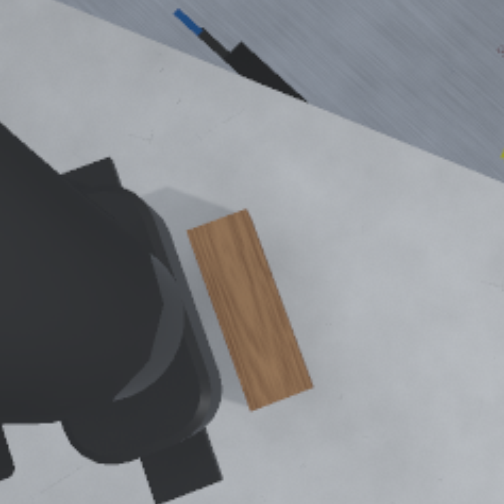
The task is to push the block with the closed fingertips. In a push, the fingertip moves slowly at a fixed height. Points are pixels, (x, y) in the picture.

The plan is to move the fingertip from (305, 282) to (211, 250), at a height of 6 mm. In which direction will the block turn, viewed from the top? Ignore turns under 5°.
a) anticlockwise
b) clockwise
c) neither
a
